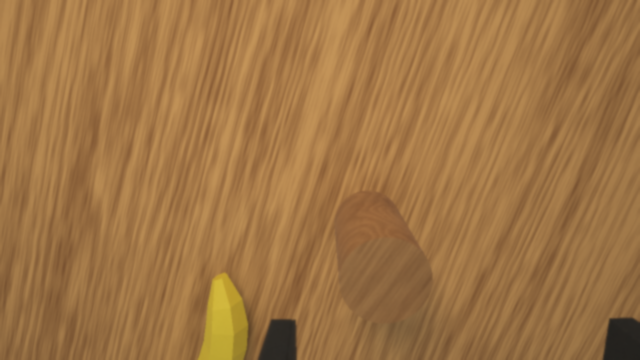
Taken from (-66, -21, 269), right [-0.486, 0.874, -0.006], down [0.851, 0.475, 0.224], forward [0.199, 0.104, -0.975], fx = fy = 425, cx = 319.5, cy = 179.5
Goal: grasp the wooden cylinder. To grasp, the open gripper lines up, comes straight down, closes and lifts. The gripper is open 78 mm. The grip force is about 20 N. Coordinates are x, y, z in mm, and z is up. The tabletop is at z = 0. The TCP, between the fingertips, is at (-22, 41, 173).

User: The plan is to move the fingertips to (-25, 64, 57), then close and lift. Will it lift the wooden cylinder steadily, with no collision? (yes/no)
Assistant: no
